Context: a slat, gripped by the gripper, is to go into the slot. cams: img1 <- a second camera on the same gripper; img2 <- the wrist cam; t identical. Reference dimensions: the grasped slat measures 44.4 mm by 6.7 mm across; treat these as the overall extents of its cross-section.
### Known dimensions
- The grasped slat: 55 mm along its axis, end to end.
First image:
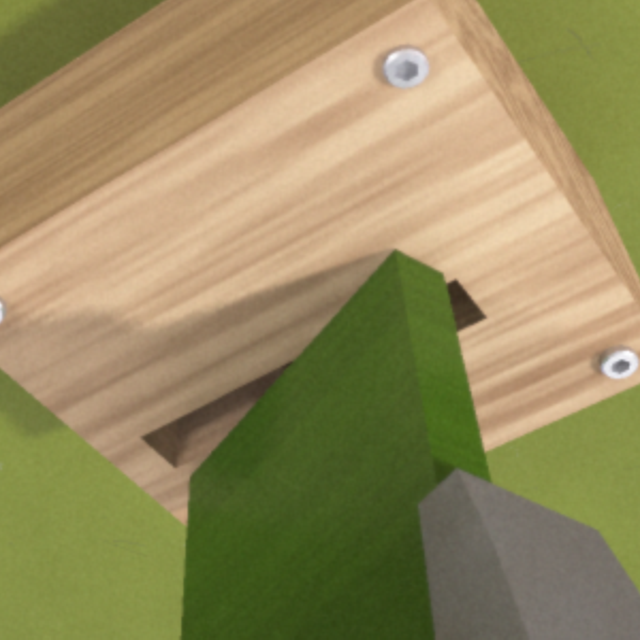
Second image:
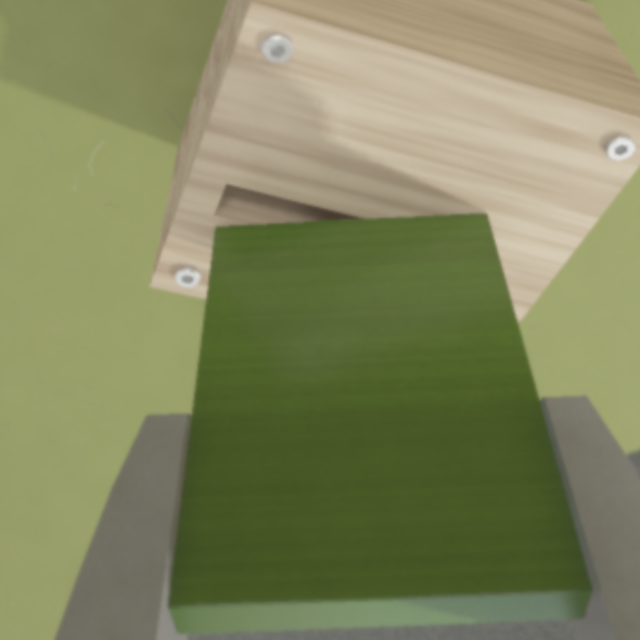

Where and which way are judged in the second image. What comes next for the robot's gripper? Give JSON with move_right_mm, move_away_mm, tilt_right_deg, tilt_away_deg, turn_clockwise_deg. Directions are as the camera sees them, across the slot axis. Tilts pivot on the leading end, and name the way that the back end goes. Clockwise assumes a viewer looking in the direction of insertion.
{"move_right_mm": -0.1, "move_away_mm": -0.1, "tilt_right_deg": 0, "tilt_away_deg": 0, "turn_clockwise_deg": 23}
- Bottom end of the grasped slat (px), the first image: [307, 380]
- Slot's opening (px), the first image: [306, 380]
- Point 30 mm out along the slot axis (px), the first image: [320, 610]
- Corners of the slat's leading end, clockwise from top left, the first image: [394, 247], [443, 271], [234, 493], [189, 475]
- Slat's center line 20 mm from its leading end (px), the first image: [316, 523]
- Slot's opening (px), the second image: [350, 231]
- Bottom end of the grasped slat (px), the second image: [351, 233]
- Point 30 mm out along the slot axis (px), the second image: [363, 398]
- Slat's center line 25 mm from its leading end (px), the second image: [361, 366]
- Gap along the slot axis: 0 mm
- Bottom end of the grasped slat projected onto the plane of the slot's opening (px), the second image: [351, 232]
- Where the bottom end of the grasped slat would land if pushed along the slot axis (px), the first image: [307, 379]
